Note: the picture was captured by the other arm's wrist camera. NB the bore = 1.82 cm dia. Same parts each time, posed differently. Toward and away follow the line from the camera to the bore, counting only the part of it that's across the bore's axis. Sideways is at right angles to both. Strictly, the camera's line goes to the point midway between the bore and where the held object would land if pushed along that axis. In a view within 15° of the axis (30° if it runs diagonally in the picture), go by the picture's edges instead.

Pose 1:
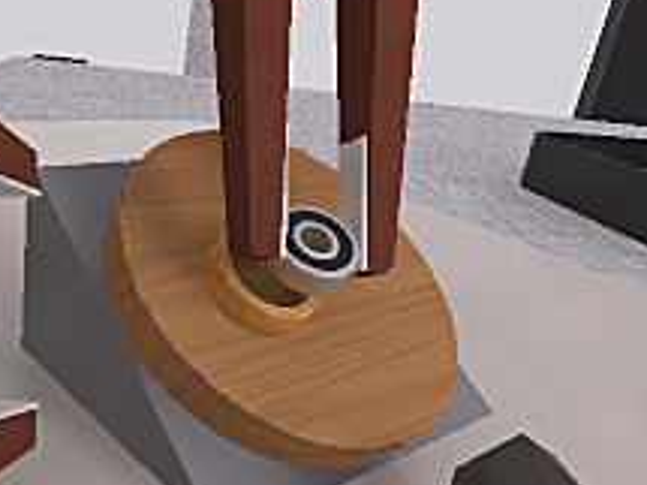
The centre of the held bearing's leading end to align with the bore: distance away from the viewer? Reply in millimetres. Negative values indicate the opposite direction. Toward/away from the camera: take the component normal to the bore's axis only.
-3.3

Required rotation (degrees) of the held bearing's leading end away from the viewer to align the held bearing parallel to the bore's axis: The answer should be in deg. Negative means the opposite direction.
-6

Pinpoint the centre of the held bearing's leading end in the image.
[303, 258]

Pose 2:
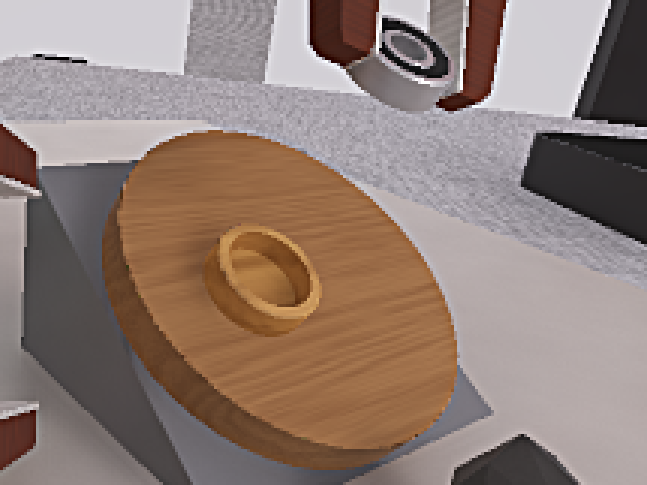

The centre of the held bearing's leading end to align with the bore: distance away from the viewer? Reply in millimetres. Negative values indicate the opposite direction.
-9.4

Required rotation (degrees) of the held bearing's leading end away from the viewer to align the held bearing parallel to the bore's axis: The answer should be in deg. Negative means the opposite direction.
-3

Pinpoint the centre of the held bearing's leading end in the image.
[388, 76]

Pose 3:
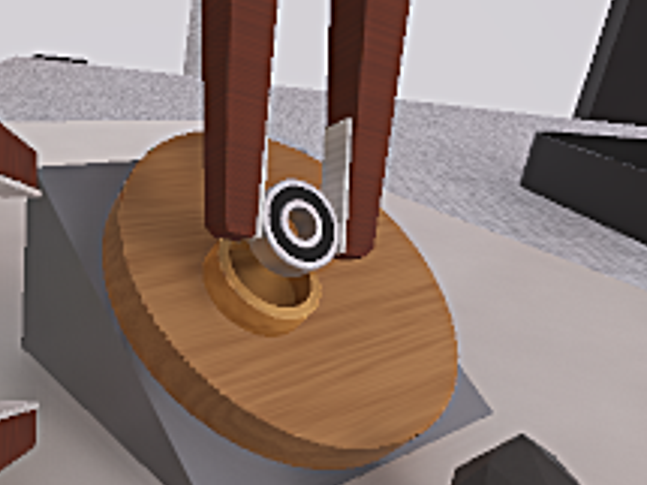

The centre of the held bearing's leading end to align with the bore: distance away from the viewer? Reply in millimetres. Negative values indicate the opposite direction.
-2.5

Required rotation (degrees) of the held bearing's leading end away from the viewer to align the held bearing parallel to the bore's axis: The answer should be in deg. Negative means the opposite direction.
-15

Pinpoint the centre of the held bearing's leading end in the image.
[283, 233]

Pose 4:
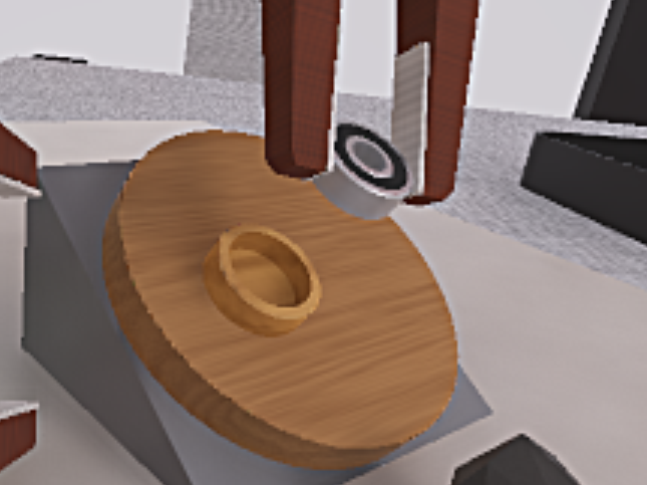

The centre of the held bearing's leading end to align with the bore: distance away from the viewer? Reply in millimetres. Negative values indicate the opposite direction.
0.0

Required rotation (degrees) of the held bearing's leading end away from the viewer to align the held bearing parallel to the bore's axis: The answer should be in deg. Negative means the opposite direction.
0

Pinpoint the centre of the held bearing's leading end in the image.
[348, 179]

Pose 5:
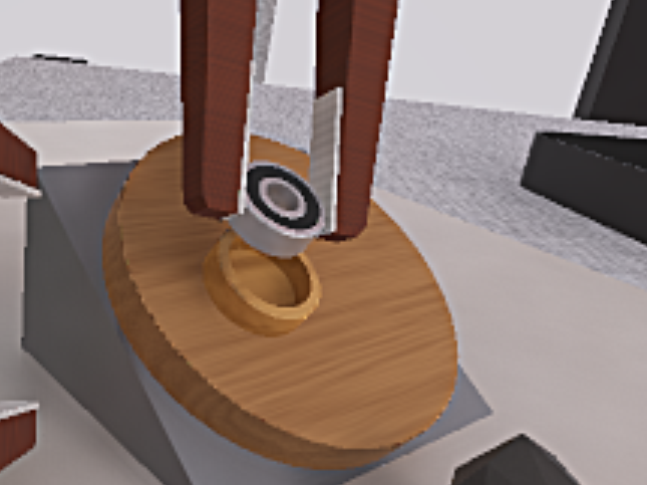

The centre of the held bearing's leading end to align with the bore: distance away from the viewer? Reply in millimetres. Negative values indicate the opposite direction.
5.2

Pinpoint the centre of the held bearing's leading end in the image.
[266, 218]

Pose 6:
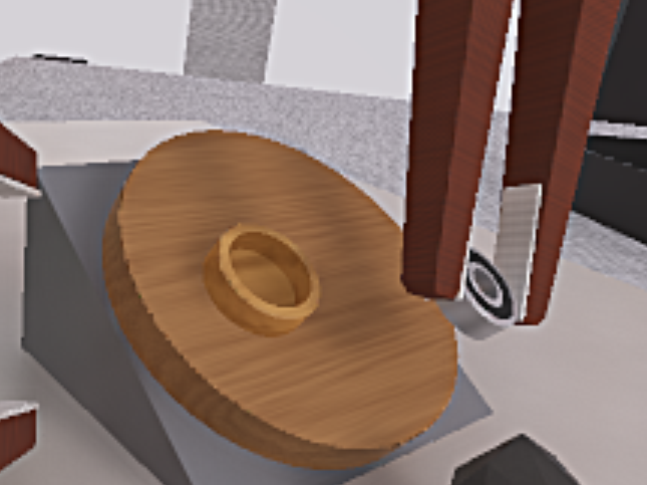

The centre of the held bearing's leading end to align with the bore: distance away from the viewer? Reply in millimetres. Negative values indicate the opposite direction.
-16.4

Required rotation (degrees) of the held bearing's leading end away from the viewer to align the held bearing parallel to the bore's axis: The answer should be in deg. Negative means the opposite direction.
4

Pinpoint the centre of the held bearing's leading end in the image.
[459, 298]

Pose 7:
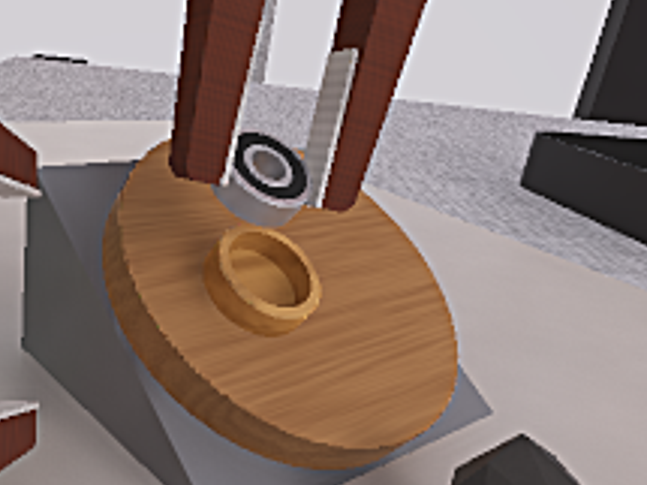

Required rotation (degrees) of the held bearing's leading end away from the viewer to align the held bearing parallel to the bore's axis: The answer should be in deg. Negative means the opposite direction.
-2

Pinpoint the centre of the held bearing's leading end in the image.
[252, 187]

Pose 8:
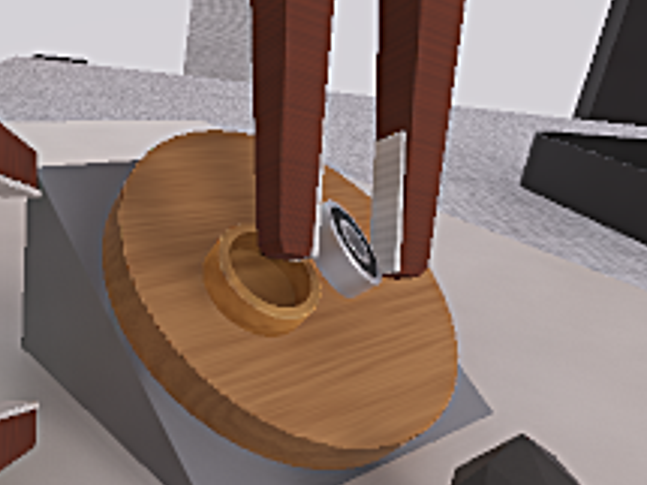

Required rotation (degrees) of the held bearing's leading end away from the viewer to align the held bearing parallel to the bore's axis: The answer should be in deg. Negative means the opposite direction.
18

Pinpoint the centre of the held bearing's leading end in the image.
[327, 257]
